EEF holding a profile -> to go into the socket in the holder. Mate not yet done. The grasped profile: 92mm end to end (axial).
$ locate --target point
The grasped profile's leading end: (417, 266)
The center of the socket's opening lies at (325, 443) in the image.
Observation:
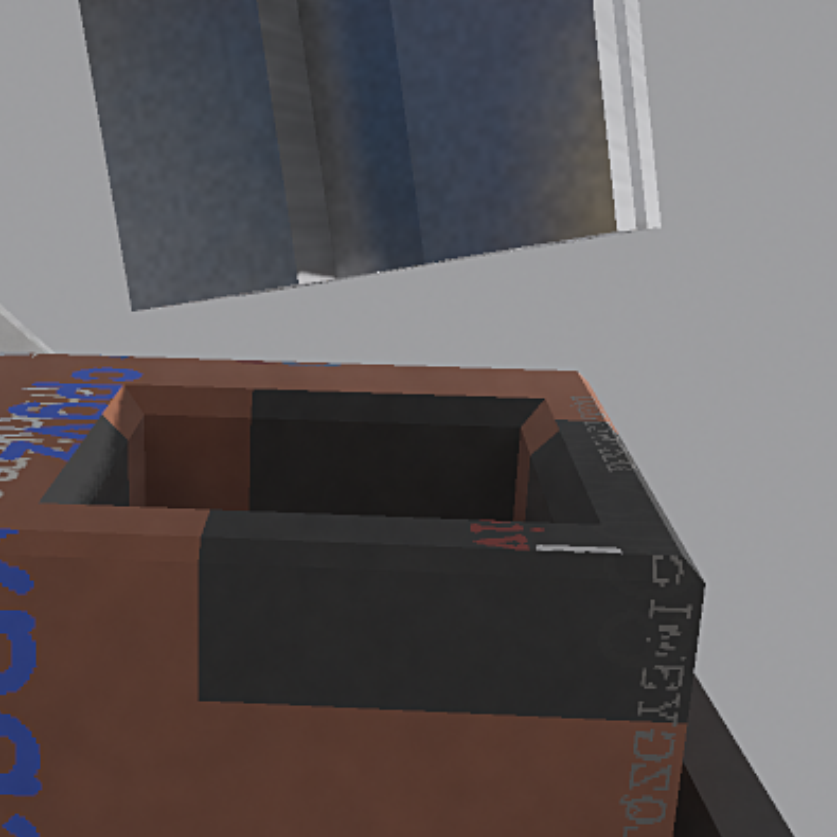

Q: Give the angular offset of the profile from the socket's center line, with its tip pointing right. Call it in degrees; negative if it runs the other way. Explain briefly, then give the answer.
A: Tip at (417, 266)
10 mm back along its center line: (397, 114)
If it were straight, that would be at (426, 111)
The difference has a component of 28.1 px left
At about 15.13 px/mm, that's 28.1 / 15.13 = 1.9 mm
Its back end leans asin(1.9 / 10) = 11° that way, so its tip points right
Answer: +11

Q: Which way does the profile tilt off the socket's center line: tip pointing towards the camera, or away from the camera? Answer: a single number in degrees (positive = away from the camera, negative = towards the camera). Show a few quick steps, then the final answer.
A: If it were straight, the profile would be seen about 82° from end-on
It's seen about 90° from end-on
Its back end leans 90 - 82 = 8° away from the camera, so its tip points towards the camera
Answer: -8

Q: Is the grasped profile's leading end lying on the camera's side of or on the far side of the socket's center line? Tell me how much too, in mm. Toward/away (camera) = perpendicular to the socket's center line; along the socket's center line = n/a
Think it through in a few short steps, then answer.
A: Tip at (417, 266), socket at (325, 443)
Gap along the axis ≈ 12.7 mm
Pushed straight in, it lands at (407, 448)
Its miss has a component of 1.7 px towards the camera
Scale that way ≈ 3.5 px/mm
Offset = 1.7 / 3.5 = 0.5 mm
Answer: camera's side, 0.5 mm

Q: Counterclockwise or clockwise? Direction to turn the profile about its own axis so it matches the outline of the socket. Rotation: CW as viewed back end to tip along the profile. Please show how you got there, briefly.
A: Across its tip, its midline runs from (214, 299) to (642, 229)
Matched to the socket, that would run from (202, 301) to (640, 229)
So it's rolled about 14° clockwise
Answer: counterclockwise

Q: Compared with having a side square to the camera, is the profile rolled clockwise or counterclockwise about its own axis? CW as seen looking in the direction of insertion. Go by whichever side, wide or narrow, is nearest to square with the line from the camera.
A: clockwise

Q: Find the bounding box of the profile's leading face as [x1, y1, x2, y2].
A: [131, 227, 661, 311]

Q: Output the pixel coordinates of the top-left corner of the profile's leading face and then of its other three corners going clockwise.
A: (131, 311), (617, 231), (661, 227), (278, 290)

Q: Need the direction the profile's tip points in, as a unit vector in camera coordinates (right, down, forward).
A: [0.16, 0.97, 0.21]
